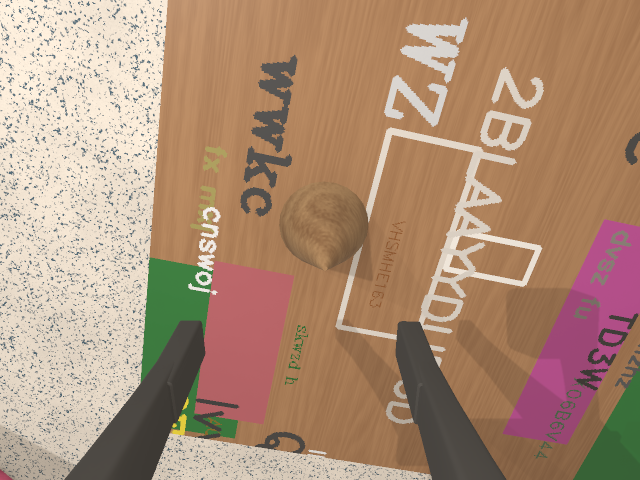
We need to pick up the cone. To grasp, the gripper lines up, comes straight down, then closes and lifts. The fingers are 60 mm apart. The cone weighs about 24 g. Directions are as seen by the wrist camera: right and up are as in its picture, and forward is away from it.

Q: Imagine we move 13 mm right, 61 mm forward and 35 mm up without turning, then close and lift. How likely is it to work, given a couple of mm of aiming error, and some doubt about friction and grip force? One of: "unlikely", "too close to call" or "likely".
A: unlikely

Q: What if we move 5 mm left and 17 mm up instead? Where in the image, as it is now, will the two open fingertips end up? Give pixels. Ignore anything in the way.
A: (188, 283) and (380, 284)

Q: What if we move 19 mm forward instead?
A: (219, 325) and (386, 325)
